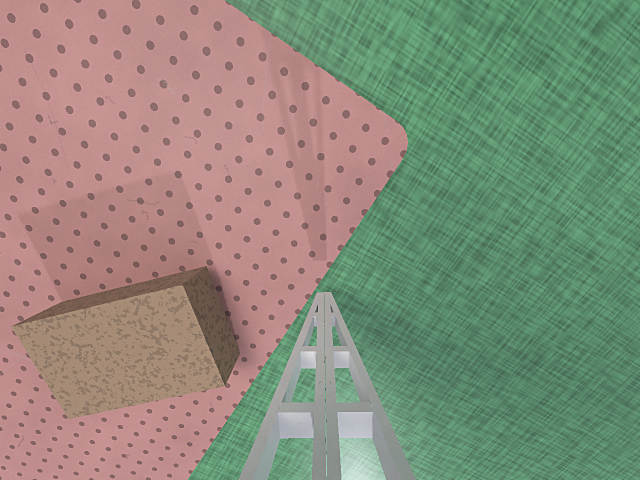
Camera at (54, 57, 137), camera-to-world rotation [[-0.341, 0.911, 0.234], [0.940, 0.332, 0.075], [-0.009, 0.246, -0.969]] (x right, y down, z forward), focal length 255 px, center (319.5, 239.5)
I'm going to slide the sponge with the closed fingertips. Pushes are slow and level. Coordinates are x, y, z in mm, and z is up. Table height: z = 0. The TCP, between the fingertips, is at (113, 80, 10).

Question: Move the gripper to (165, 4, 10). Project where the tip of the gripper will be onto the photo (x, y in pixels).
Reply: (167, 331)

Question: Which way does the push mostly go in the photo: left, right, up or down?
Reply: left

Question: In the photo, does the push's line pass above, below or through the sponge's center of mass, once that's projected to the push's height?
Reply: Through it

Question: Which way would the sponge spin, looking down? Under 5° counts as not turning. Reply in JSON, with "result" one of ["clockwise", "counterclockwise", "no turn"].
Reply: {"result": "no turn"}
